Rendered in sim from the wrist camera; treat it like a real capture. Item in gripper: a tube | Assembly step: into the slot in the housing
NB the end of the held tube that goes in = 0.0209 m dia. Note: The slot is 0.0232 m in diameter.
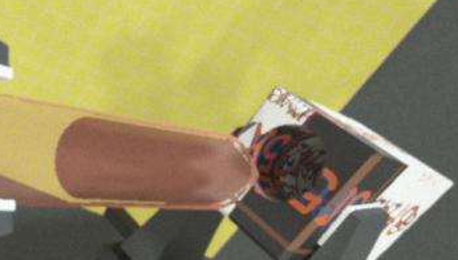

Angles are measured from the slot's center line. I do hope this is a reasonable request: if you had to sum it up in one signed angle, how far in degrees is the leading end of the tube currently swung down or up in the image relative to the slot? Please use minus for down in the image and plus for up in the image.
+3.8°
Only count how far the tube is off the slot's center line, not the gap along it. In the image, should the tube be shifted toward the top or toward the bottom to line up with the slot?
Toward the top
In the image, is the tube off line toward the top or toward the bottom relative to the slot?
Toward the bottom
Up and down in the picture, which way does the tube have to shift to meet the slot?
Up
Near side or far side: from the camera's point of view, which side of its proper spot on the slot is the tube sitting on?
Far side
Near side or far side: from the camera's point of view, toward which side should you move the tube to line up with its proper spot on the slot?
Near side
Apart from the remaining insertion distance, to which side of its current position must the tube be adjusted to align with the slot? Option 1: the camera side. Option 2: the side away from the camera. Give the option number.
1
